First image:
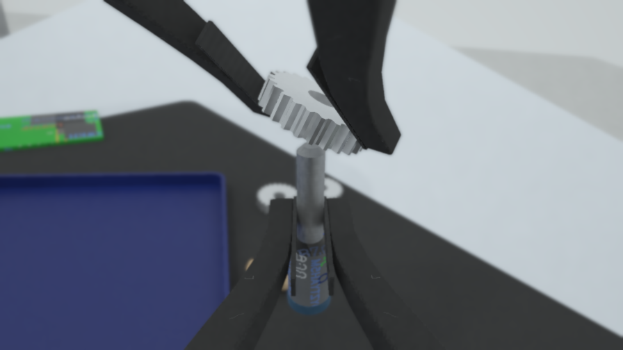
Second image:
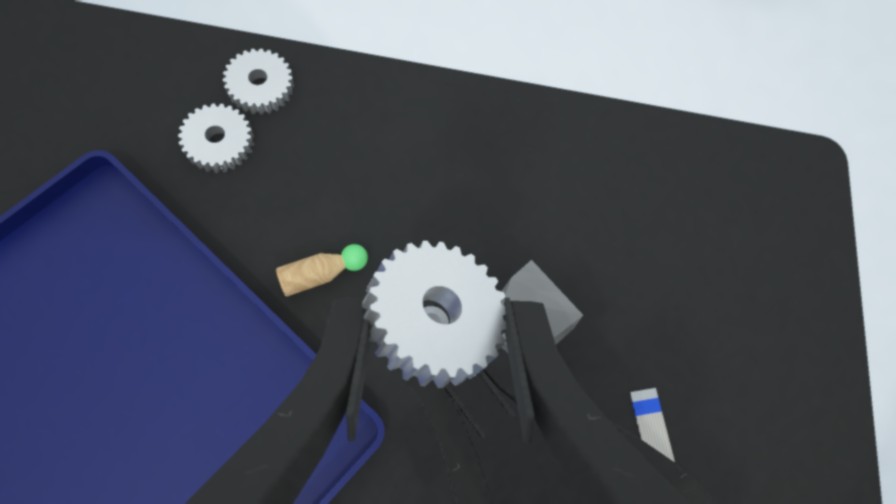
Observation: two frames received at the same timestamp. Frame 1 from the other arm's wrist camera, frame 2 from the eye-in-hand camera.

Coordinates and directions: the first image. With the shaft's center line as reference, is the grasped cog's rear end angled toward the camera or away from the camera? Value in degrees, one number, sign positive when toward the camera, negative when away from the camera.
-3
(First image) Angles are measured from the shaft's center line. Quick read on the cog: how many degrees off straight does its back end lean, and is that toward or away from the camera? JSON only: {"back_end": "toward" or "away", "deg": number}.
{"back_end": "away", "deg": 3}
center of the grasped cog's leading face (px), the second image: (431, 318)
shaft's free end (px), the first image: (311, 144)
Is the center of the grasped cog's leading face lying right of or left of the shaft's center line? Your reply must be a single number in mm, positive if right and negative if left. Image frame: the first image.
0.0
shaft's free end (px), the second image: (431, 322)
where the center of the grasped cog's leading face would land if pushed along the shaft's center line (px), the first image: (311, 144)
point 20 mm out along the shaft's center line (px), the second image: (431, 309)
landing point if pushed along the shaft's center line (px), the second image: (430, 322)
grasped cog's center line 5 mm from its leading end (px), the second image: (439, 309)
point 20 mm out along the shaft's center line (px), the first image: (312, 72)
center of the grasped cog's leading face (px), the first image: (311, 122)
